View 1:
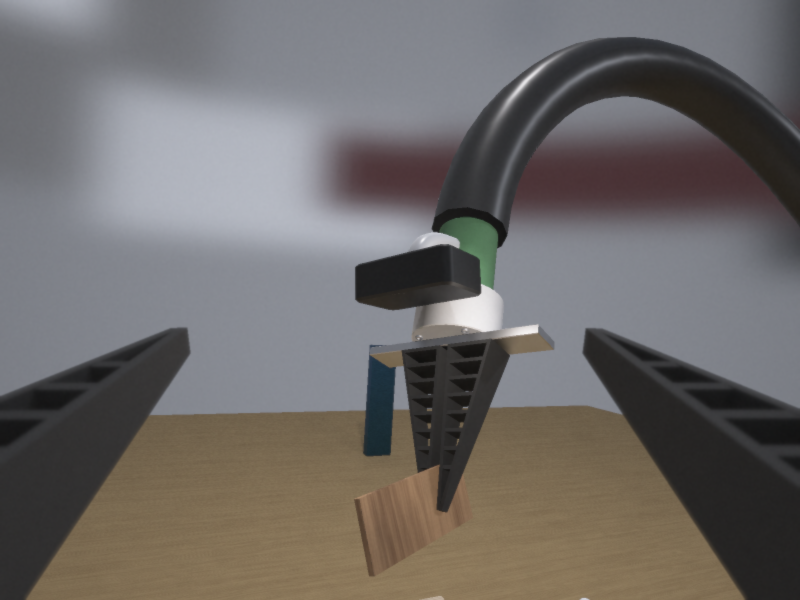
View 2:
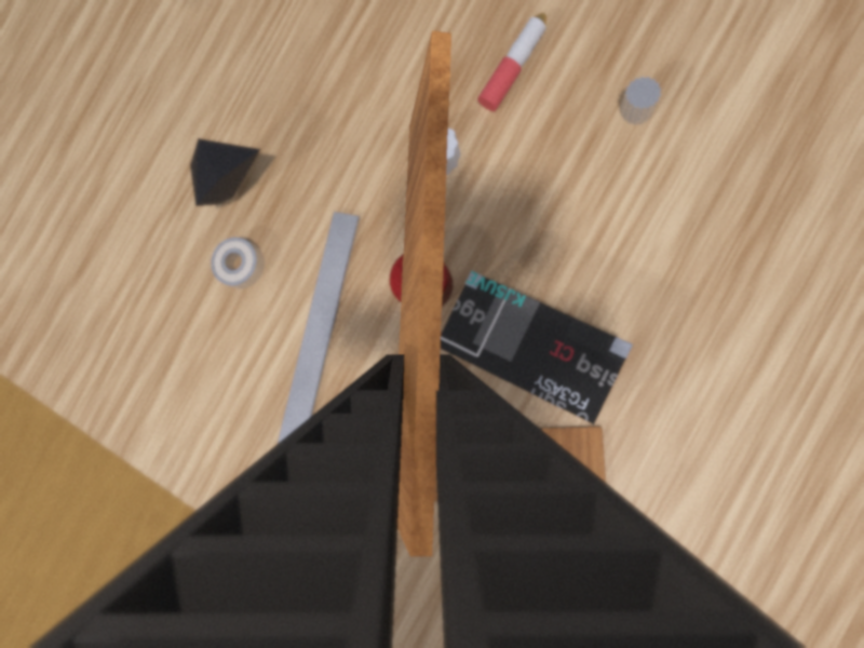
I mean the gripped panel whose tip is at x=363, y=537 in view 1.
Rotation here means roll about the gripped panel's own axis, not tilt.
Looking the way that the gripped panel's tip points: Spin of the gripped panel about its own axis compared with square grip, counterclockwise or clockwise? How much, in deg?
clockwise, 7°
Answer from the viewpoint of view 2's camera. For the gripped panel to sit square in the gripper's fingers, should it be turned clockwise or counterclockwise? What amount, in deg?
counterclockwise, 7°
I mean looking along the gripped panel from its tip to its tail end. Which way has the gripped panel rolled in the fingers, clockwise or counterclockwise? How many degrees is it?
counterclockwise, 7°
